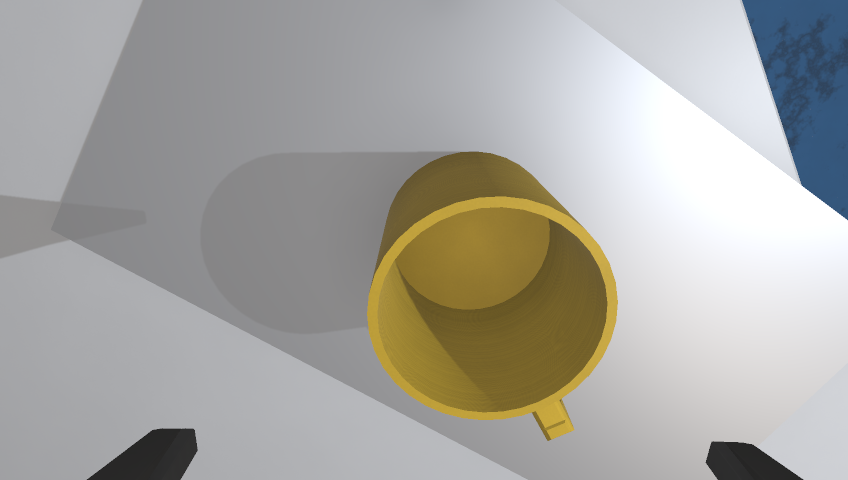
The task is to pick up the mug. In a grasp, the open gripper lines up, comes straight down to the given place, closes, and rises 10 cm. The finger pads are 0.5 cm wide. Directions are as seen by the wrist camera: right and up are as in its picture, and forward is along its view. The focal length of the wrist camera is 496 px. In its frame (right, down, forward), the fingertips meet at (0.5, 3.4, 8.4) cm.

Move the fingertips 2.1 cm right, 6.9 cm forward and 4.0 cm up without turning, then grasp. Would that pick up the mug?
No.

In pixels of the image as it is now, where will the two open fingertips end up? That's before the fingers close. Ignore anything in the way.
(367, 218) and (646, 226)

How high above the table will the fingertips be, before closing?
8.9 cm
